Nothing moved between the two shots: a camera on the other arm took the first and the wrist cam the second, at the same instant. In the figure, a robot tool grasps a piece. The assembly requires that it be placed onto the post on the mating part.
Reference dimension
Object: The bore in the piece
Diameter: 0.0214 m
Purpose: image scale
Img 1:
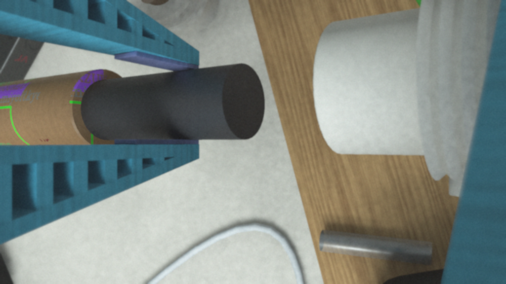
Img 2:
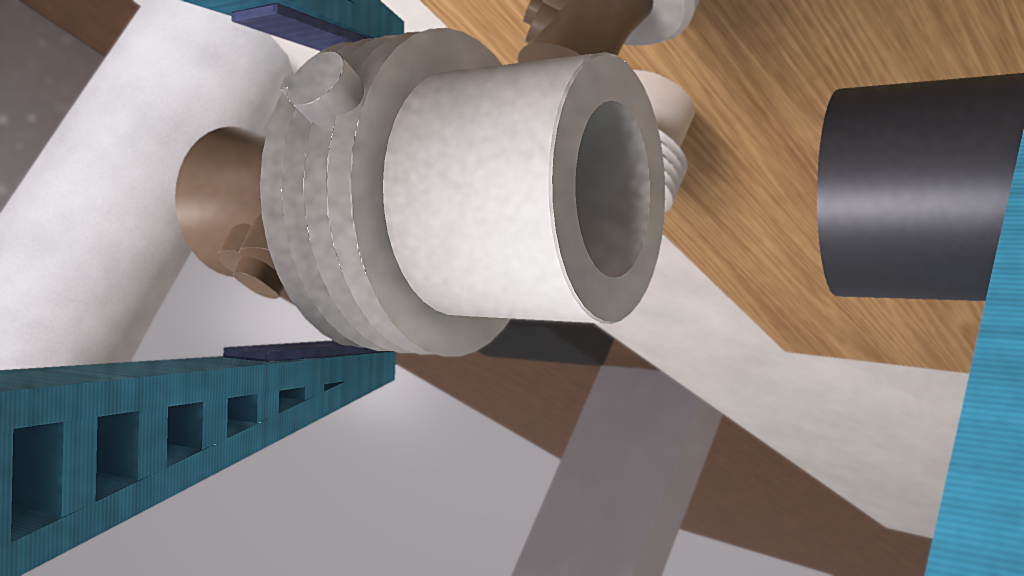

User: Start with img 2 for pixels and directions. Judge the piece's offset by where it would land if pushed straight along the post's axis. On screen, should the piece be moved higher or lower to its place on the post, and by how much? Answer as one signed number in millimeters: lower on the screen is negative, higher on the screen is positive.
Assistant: -1.2 mm

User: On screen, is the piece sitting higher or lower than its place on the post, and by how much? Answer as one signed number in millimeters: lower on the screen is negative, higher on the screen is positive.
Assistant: +1.2 mm

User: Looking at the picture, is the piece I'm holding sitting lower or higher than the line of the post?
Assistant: higher

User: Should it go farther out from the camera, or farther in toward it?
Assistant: Farther in toward the camera, 3.4 mm.
